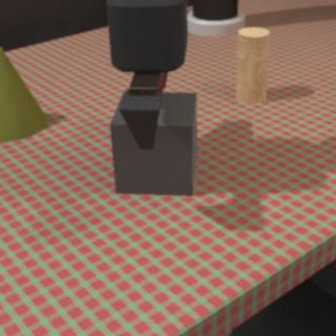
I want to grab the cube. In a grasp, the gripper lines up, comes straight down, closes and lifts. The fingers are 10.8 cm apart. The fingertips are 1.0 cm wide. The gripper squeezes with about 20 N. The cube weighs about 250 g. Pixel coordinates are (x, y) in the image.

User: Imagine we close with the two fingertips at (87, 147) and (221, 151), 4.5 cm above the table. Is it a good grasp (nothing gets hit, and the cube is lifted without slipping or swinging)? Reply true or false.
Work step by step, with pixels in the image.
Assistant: Way in: clear.
The fingers overlap it by 2.0 cm from their tips.
Width at the pads: 6.4 cm
Once gripped, the pads press on it head-on.
Weight: about 250 g
Center of mass: (157, 142), 3.2 cm horizontally from the middle of where it's gripped
The pads can hold that.
Answer: true
